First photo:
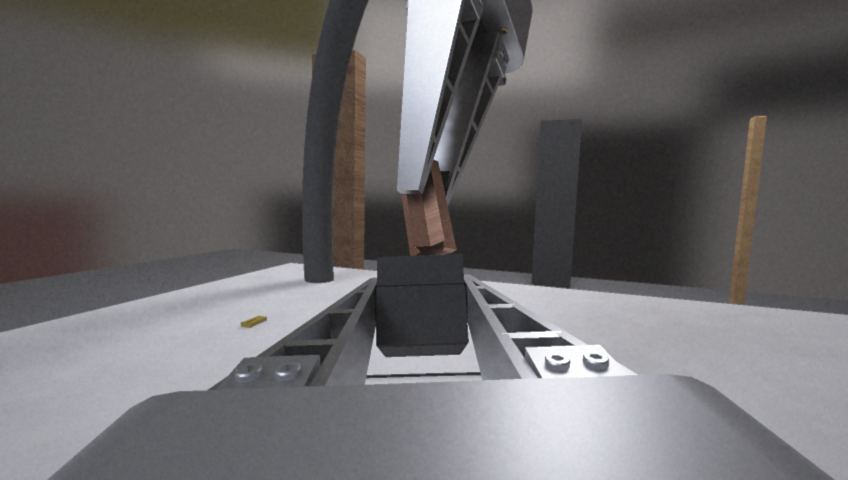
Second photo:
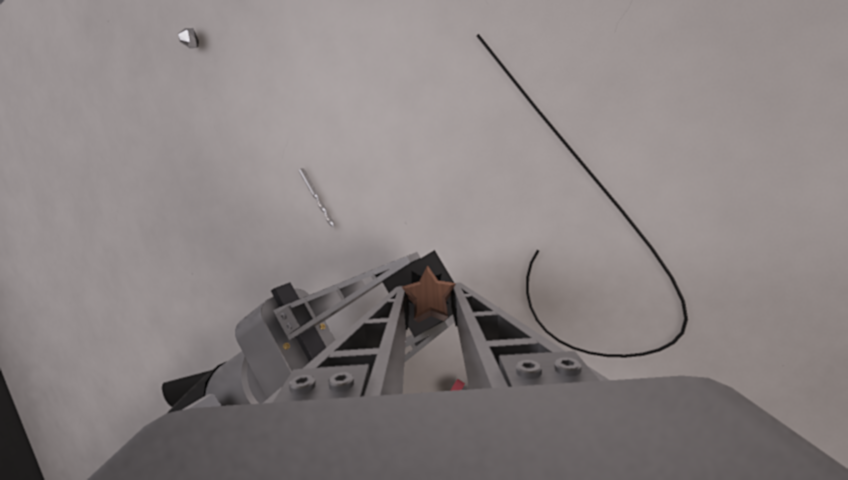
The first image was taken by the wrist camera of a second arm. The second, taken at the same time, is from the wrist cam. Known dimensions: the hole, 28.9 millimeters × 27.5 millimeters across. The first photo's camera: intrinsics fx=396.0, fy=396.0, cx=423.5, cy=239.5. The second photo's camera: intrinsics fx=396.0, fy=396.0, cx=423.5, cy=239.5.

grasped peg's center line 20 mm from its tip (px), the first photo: x=426, y=218

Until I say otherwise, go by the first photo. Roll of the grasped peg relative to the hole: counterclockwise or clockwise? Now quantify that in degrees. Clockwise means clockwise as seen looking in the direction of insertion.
27 degrees clockwise
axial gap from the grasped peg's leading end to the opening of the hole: 7.2 mm
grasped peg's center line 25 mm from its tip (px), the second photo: x=429, y=300

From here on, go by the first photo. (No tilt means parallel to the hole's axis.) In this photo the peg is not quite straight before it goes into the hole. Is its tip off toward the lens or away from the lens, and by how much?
Toward the lens, 3°

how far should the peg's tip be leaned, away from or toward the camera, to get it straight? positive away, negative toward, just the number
+3°
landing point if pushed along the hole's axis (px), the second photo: x=429, y=303

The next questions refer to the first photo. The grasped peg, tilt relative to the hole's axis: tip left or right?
right

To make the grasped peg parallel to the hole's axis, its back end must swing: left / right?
right
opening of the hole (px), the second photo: x=424, y=293
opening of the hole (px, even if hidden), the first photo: x=420, y=268
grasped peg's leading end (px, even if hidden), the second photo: x=430, y=303
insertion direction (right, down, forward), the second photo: [0.00, 0.11, 0.99]
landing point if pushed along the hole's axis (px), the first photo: x=433, y=267

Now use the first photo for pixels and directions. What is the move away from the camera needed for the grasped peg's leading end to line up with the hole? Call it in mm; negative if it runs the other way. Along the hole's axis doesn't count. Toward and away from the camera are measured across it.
+0.2
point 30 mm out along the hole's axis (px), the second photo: x=424, y=294
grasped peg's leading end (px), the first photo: x=432, y=253
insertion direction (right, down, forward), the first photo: [0.03, 0.92, -0.39]

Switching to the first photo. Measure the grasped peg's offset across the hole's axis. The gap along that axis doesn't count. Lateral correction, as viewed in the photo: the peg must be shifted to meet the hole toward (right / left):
Left
